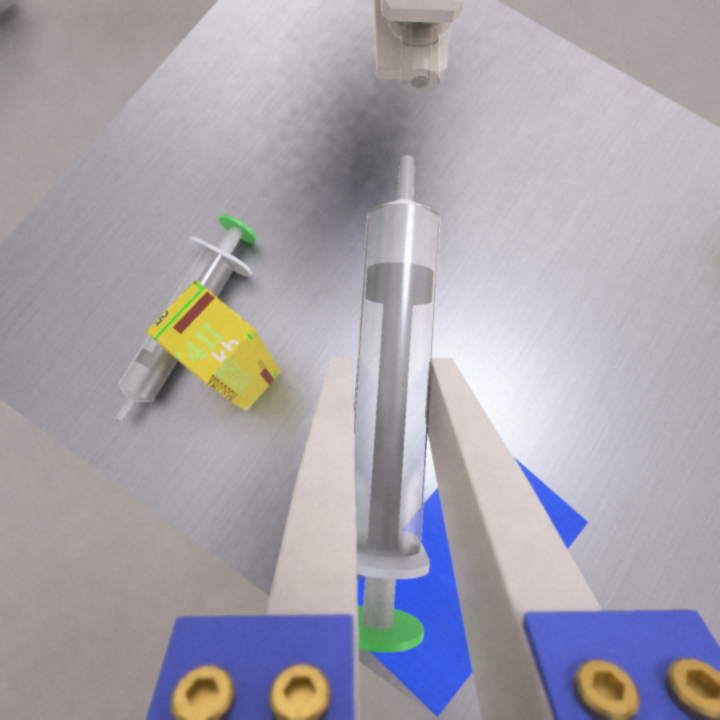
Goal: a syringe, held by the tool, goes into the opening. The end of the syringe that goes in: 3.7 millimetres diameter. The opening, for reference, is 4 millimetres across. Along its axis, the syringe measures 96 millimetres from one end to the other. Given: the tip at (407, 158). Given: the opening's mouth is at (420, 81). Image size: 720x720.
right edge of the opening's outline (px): (429, 81)
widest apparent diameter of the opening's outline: 19 px
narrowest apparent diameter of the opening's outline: 12 px
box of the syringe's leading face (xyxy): [400, 155, 414, 161]
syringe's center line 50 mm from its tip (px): (392, 397)
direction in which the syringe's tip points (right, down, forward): [0.07, -1.00, 0.07]
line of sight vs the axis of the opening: 55°
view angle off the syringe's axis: 66°
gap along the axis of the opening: 18 mm
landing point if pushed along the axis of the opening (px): (408, 78)
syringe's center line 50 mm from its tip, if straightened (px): (404, 396)
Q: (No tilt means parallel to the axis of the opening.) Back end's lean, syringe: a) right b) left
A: b
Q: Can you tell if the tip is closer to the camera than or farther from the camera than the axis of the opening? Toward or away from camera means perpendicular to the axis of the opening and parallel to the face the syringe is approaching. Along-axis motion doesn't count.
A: closer
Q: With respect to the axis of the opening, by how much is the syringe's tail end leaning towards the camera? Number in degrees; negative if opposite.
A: -4
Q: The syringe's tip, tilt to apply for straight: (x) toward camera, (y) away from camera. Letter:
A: y
